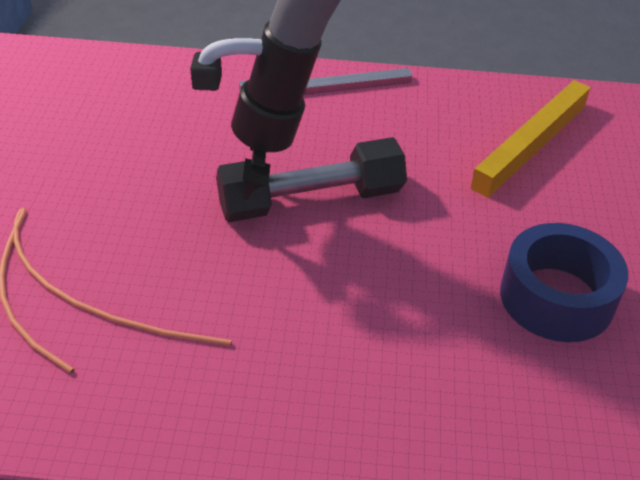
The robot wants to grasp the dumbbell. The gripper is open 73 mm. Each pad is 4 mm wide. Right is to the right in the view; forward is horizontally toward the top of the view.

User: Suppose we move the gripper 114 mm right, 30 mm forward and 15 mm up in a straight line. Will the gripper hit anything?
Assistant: No
